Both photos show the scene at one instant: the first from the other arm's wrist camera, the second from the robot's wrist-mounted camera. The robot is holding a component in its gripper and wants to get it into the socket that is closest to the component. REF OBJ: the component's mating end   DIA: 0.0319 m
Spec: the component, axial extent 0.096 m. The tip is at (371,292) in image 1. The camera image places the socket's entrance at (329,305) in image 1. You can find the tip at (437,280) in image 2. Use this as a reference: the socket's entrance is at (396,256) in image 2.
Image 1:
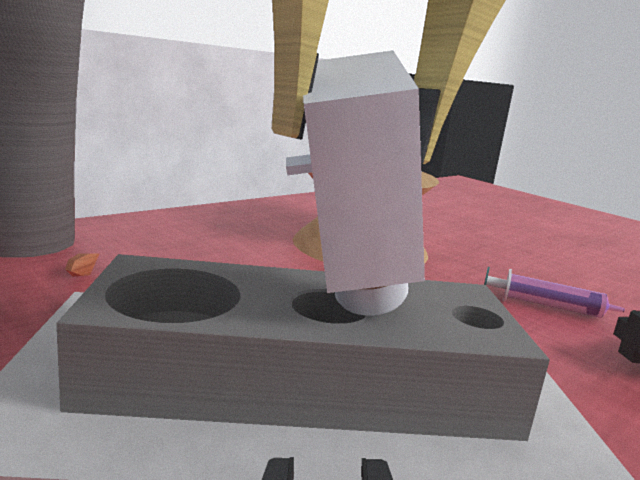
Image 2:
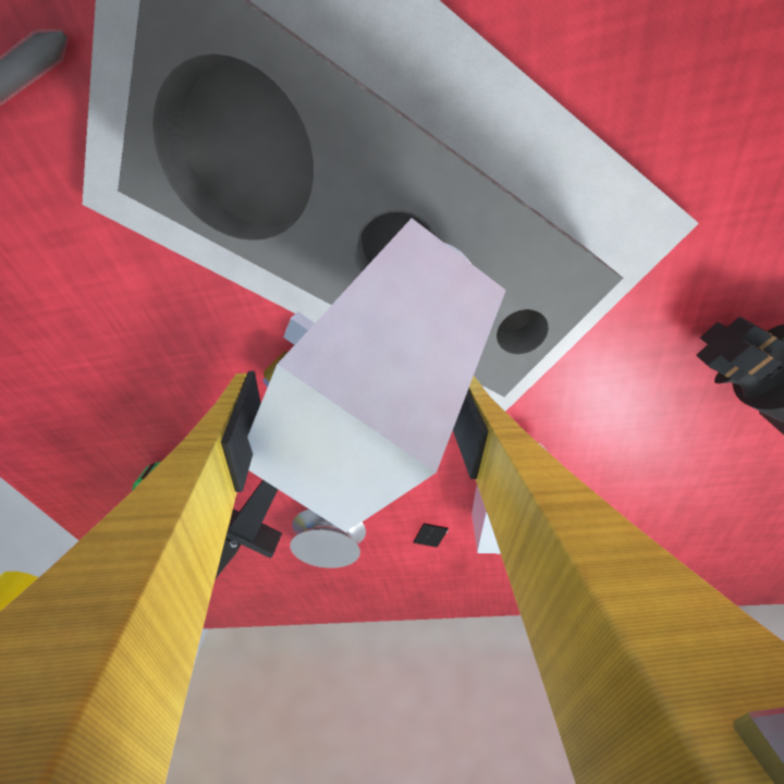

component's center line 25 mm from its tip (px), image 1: (367,245)
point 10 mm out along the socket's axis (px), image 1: (332,283)
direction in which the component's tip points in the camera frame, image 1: [0.12, 0.83, 0.55]
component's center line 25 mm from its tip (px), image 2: (417,311)
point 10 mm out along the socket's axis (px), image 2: (395,264)
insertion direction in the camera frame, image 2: [0.04, -0.61, 0.79]
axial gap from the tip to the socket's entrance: 7 mm
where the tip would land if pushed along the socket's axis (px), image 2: (436,274)
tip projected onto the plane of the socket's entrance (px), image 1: (369,306)
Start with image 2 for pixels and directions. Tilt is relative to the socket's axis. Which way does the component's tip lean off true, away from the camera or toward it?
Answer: Toward
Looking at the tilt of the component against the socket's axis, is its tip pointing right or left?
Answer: right
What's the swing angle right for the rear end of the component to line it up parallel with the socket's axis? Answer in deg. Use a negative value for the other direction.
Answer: 20
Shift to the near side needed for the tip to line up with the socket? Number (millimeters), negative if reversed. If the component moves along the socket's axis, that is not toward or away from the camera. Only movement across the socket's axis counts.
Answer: 8
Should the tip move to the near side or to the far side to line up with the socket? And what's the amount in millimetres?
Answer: 8 mm to the near side
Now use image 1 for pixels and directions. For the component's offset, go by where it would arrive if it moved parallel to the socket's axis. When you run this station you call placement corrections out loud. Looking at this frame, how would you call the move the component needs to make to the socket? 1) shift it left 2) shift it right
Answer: 1
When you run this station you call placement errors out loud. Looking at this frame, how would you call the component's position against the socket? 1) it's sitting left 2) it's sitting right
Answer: 2
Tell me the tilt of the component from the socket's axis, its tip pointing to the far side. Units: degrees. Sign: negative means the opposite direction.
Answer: 17
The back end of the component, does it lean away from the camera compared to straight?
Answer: No
